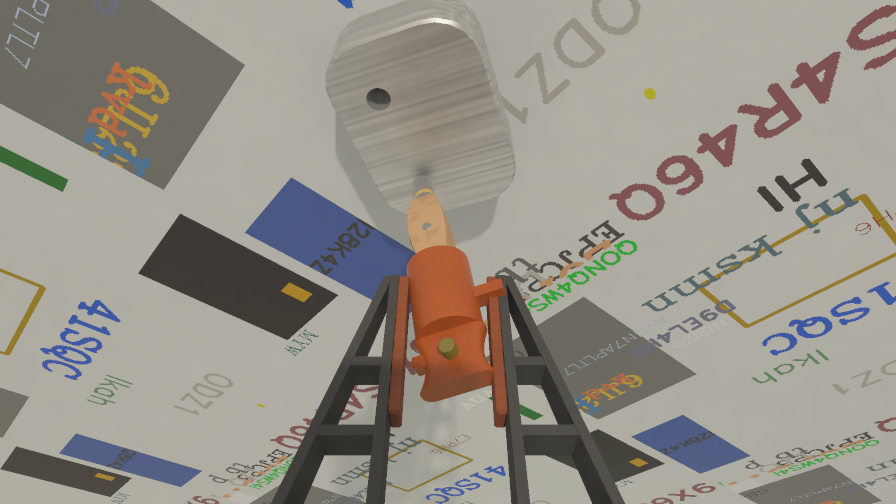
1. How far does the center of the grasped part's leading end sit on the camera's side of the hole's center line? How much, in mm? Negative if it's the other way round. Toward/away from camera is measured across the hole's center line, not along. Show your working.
Tip at [422, 182], hole at [378, 99]
Gap along the axis ≈ 2.3 mm
Pushed straight in, it lands at [422, 177]
Its miss has a component of 71.8 px further from the camera
Scale that way ≈ 3.32 px/mm
Offset = 71.8 / 3.32 = 21.6 mm
So: -21.6

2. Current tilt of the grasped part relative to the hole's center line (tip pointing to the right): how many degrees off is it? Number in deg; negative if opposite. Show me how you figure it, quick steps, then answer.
Tip at [422, 182]
50 mm back along its center line: [450, 334]
If it were straight, that would be at [414, 333]
The difference has a component of 35.9 px to the right
At about 4.87 px/mm, that's 35.9 / 4.87 = 7.4 mm
Its back end leans asin(7.4 / 50) = 9° that way, so its tip points to the left
So: -9

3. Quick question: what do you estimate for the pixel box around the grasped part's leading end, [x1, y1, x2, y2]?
[412, 175, 431, 190]

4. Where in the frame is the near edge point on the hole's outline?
[379, 88]

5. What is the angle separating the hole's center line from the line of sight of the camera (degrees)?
30°

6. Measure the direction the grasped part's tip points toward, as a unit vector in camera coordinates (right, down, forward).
[-0.15, -0.71, 0.69]
